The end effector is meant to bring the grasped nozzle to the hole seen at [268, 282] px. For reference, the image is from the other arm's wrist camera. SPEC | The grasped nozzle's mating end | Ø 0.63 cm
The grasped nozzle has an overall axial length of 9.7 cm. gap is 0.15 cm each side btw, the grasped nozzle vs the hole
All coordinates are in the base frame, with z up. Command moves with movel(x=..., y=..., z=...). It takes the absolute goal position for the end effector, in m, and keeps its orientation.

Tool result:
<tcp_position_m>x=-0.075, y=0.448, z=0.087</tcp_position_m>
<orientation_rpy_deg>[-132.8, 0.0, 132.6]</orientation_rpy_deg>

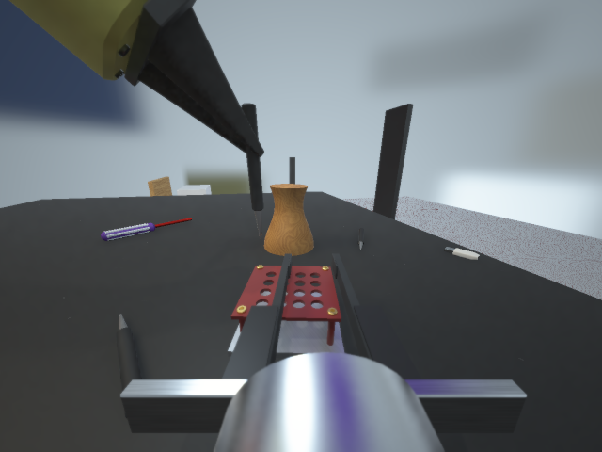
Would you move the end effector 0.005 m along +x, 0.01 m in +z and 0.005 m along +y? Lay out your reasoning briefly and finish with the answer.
Now at x=-0.075, y=0.448, z=0.087
Move by x=0.005, y=0.005, z=0.010
x: -0.075 + 0.005 = -0.070
y: 0.448 + 0.005 = 0.453
z: 0.087 + 0.010 = 0.097
So: movel(x=-0.070, y=0.453, z=0.097)
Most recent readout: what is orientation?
[-132.8, 0.0, 132.6]
